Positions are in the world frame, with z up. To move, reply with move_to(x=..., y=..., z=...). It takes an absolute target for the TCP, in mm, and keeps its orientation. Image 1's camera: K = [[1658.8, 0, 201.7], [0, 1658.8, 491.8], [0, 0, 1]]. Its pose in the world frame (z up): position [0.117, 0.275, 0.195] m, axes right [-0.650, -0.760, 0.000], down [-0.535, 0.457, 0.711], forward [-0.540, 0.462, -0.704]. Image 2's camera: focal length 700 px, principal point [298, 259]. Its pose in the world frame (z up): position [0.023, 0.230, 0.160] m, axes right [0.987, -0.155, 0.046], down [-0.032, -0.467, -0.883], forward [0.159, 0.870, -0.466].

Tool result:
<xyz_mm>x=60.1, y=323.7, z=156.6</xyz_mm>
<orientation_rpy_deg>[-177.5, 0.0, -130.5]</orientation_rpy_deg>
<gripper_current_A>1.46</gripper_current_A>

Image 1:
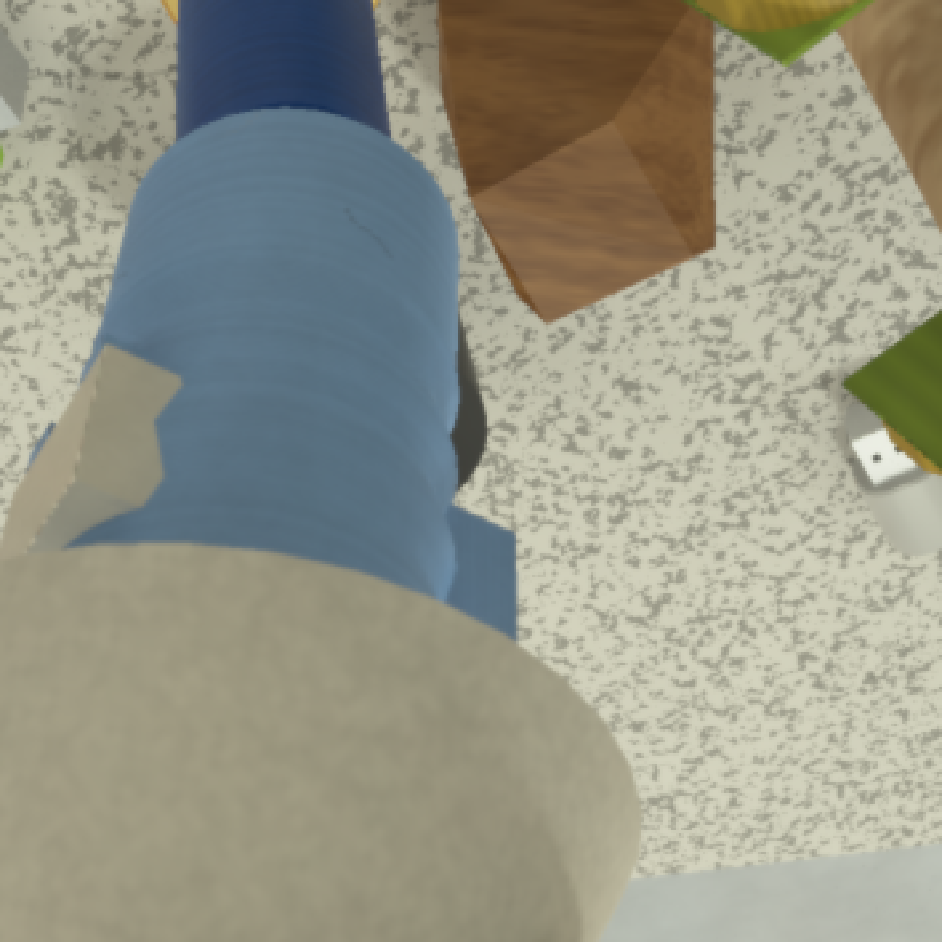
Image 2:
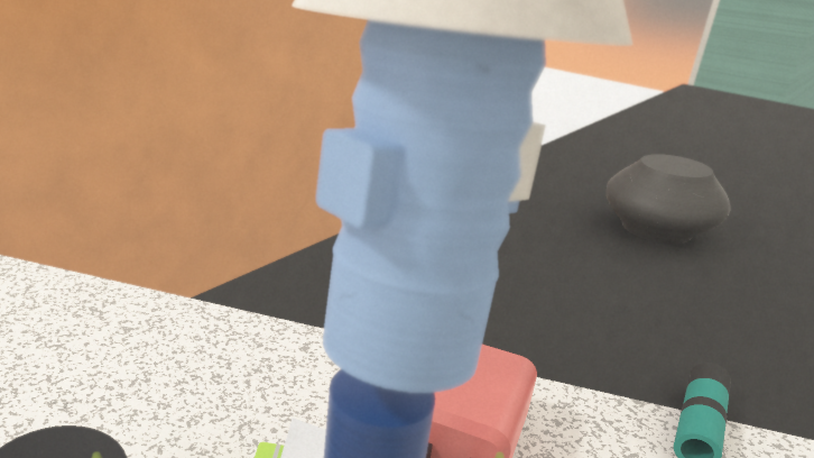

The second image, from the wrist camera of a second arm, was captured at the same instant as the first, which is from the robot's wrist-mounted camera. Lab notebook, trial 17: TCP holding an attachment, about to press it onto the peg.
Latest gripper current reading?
1.46 A

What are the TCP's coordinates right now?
x=60.1, y=323.7, z=156.6

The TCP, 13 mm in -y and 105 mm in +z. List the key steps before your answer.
Now at x=60.1, y=323.7, z=156.6
Move by x=0.0, y=-13.0, z=105.0
x: 60.1 + 0.0 = 60.1
y: 323.7 - 13.0 = 310.7
z: 156.6 + 105.0 = 261.6
Answer: move_to(x=60.1, y=310.7, z=261.6)

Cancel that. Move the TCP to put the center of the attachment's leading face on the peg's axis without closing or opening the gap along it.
move_to(x=58.6, y=324.9, z=156.6)
